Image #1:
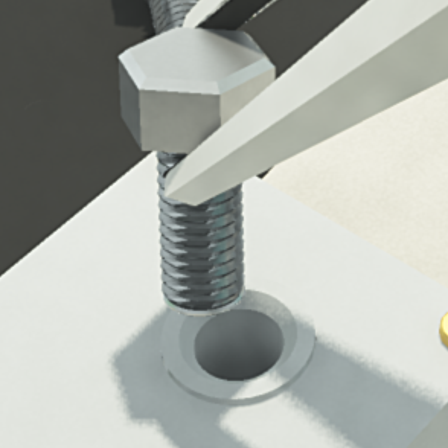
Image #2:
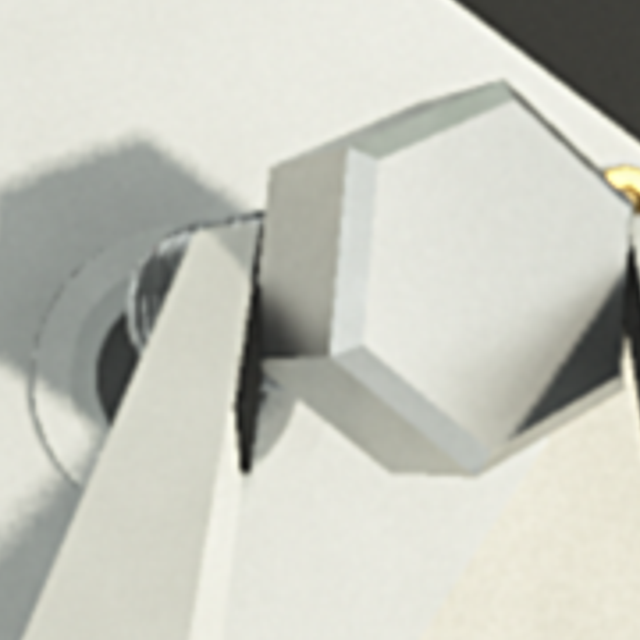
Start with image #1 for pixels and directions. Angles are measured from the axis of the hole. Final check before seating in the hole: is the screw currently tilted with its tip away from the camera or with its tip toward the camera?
It is tilted with its tip 17.2° toward the camera.

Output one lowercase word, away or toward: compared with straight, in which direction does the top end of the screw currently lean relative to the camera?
away

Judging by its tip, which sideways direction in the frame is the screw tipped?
Left

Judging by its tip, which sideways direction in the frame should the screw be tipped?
Right

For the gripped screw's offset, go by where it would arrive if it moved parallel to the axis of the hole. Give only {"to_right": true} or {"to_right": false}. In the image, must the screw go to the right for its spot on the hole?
{"to_right": true}

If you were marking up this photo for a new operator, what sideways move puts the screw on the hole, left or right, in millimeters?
Right, 4.3 mm
